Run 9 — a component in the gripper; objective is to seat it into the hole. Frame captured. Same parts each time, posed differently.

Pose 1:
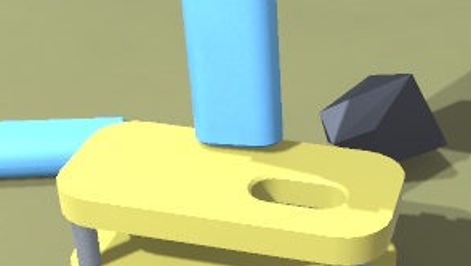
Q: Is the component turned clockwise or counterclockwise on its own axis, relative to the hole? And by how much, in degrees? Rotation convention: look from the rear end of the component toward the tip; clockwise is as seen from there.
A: 0°
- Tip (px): [239, 139]
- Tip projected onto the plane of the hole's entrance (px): [239, 143]

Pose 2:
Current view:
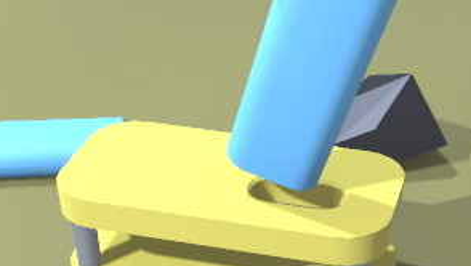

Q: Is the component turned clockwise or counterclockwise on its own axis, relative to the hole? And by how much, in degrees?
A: Counterclockwise, 4°
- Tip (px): [272, 165]
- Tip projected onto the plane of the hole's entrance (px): [272, 187]

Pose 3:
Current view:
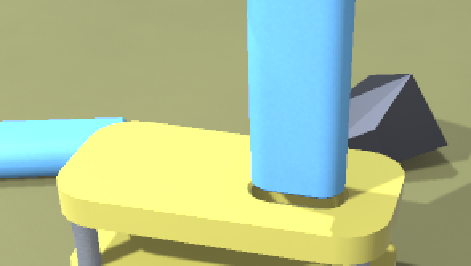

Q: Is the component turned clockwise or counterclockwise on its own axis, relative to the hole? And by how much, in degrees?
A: 0°
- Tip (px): [298, 184]
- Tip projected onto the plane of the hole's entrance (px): [298, 190]

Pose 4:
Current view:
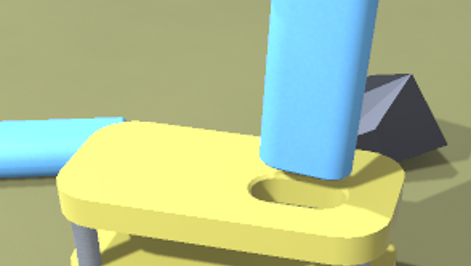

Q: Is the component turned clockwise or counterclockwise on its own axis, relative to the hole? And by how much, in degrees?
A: 0°
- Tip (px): [305, 164]
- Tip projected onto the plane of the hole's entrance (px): [305, 179]
